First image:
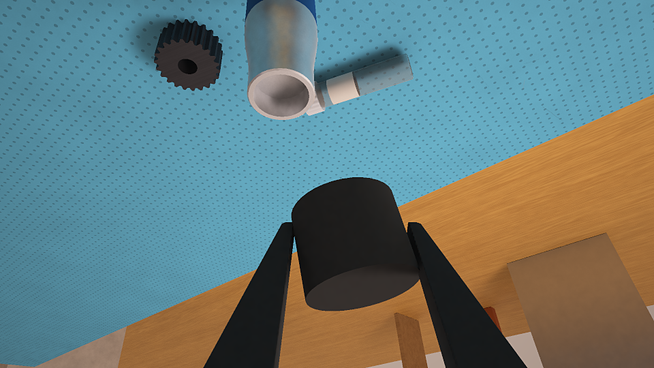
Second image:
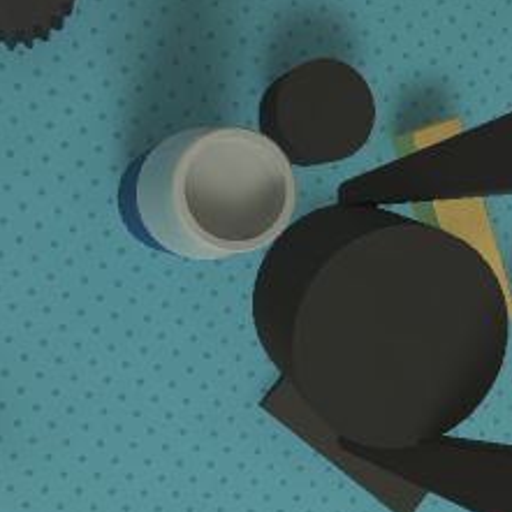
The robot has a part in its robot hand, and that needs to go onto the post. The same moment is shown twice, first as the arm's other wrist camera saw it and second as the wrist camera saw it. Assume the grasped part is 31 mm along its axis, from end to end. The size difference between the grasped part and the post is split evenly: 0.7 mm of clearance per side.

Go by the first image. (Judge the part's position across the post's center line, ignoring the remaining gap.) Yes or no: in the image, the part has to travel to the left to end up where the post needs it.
Yes

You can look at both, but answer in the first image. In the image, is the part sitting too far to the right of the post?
Yes

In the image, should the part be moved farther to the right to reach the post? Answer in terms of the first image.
No

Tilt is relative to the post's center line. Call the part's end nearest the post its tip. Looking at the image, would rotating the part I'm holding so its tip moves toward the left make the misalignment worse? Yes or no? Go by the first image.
Yes

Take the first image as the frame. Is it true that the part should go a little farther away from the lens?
Yes

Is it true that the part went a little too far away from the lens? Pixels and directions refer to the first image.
No

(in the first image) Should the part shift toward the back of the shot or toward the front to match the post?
Toward the back
